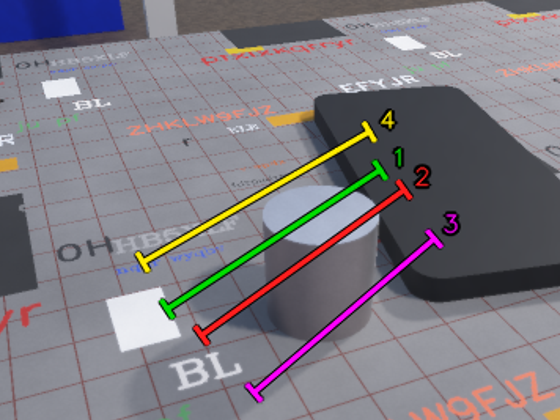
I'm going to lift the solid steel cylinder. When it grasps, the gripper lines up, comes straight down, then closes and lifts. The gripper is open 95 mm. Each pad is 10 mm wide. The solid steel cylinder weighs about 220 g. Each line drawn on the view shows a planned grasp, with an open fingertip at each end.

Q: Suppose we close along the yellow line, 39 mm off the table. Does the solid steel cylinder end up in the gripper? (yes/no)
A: no
